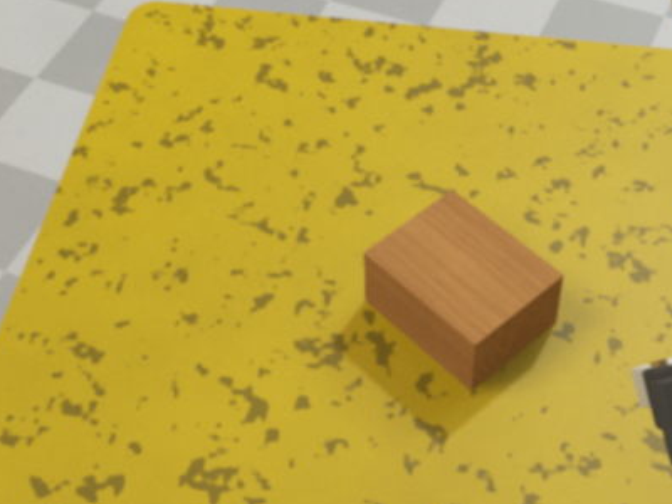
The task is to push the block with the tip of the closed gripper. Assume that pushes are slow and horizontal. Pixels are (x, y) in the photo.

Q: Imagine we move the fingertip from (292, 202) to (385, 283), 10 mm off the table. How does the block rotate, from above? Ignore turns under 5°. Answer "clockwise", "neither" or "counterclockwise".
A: counterclockwise
